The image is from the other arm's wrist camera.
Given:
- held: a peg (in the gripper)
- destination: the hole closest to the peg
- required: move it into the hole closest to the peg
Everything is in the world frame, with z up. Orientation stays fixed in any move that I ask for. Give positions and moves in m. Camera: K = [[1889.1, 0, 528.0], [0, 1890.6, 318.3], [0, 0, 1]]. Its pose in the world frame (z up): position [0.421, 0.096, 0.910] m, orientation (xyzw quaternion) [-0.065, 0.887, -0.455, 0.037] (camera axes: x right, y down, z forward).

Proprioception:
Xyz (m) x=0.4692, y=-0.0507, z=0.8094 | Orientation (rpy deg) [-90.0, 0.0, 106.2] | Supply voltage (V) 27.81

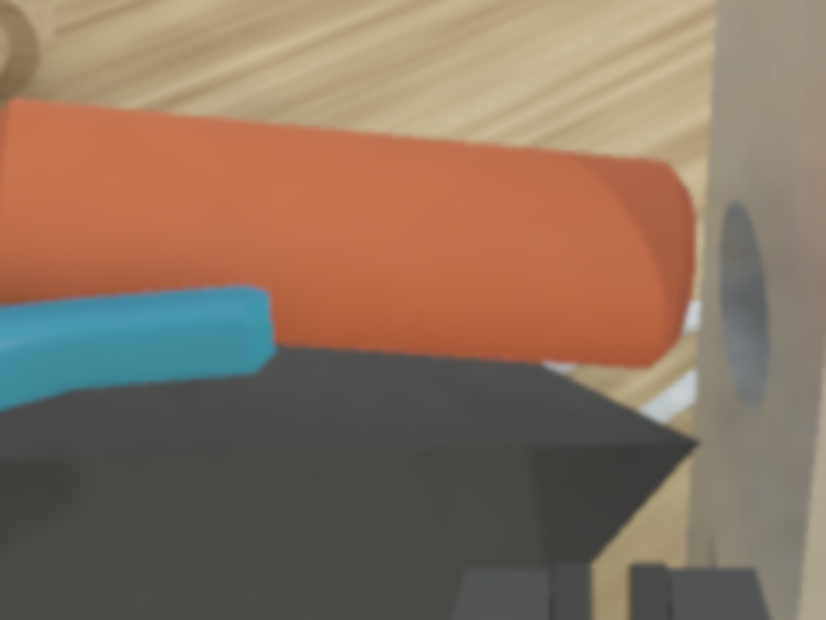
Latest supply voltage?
27.81 V

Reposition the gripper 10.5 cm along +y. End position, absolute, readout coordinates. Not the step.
x=0.4692, y=0.0543, z=0.8094
